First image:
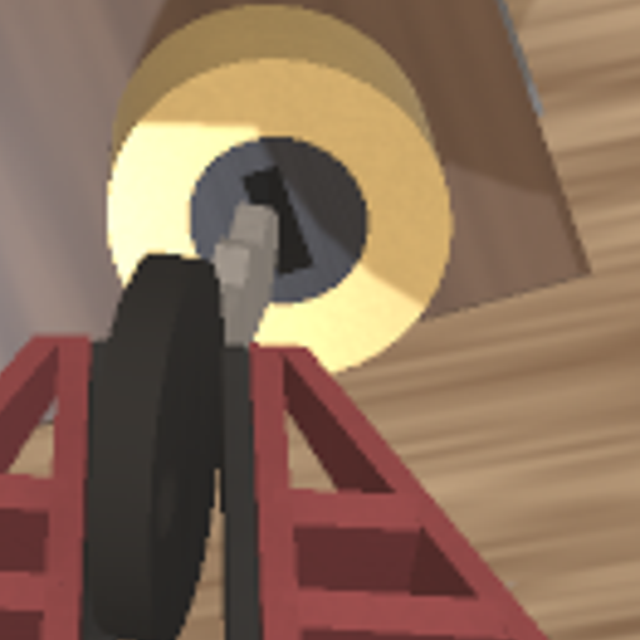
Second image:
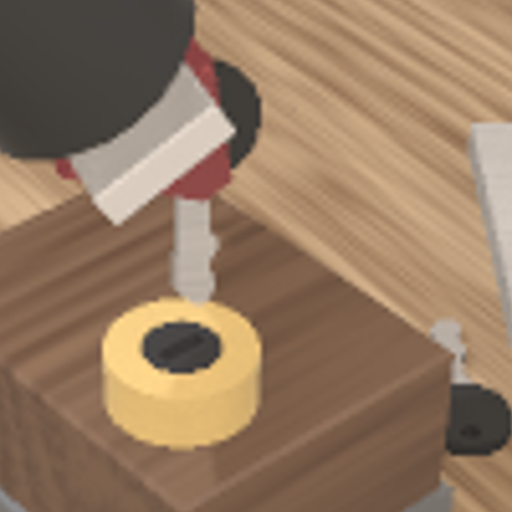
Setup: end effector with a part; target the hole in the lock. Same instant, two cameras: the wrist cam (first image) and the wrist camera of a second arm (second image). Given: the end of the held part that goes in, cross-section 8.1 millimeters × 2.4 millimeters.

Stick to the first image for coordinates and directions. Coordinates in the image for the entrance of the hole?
(277, 220)
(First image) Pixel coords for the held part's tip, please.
(261, 229)
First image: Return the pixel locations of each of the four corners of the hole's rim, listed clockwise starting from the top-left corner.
(240, 176), (277, 165), (314, 265), (277, 276)
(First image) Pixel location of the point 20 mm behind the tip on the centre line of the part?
(206, 346)
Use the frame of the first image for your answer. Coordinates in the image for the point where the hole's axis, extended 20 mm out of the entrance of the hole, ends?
(294, 368)
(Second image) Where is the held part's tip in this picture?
(196, 301)
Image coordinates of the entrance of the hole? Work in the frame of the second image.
(181, 347)
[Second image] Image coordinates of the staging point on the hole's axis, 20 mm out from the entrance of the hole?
(180, 253)
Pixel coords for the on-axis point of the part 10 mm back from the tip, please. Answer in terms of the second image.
(198, 246)
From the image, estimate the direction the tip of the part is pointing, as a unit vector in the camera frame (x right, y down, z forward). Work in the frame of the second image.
[0.01, 0.85, 0.52]
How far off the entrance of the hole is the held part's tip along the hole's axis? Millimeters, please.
8 mm
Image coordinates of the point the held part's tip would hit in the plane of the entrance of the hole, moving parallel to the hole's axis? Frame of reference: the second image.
(196, 336)
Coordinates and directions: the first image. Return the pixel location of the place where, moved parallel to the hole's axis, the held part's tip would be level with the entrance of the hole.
(256, 179)
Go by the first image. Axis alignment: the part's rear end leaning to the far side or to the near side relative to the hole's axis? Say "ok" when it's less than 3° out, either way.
Near side
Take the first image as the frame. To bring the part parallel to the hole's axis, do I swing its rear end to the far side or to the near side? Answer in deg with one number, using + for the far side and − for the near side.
8
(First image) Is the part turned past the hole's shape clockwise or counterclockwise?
clockwise
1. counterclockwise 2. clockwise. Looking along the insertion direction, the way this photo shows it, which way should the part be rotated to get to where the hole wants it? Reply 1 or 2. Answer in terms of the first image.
1
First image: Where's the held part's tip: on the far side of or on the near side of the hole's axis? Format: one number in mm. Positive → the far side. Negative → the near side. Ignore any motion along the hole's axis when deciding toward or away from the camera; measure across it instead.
-4
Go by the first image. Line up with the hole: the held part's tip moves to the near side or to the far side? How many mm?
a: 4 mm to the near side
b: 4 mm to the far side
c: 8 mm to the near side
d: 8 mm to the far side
b
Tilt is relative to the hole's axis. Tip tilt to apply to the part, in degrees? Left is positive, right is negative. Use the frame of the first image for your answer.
+12°
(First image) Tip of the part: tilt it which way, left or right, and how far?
12° to the left
